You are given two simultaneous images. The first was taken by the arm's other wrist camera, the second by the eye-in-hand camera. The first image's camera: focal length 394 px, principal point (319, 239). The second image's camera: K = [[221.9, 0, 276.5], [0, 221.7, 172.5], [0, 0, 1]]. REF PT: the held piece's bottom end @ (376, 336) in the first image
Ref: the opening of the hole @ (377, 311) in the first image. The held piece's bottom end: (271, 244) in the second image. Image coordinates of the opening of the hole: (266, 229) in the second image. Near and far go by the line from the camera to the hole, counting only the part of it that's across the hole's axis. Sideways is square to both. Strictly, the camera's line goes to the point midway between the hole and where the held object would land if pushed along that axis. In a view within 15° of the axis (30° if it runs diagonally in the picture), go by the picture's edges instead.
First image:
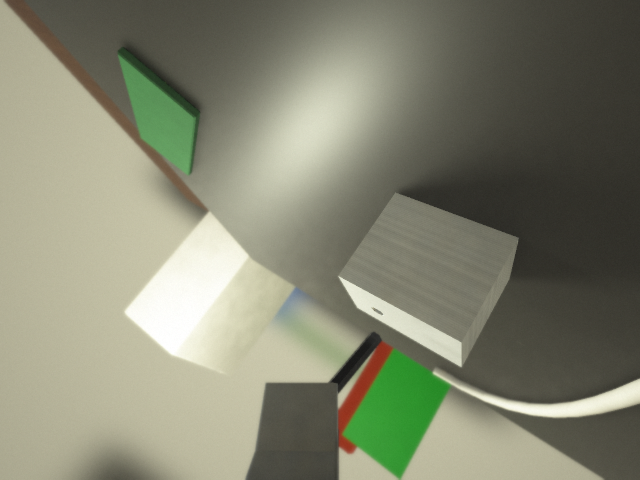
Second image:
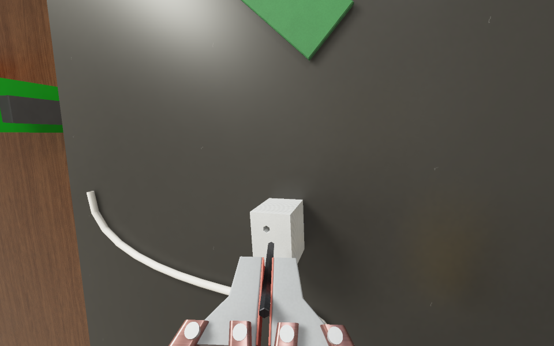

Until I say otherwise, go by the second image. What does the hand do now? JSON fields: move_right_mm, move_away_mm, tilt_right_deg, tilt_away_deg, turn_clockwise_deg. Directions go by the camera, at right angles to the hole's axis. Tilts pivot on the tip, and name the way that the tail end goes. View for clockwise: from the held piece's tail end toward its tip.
{"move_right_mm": -7.6, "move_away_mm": -0.4, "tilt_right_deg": -13, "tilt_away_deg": 14, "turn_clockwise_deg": -4}
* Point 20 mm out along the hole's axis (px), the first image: (340, 371)
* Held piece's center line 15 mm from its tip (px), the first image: (342, 377)
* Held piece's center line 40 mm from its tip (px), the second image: (266, 293)
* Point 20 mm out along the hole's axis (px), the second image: (250, 245)
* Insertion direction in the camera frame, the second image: [0.34, -0.16, 0.93]
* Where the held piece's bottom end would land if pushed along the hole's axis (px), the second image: (275, 239)
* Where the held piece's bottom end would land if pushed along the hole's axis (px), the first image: (390, 313)
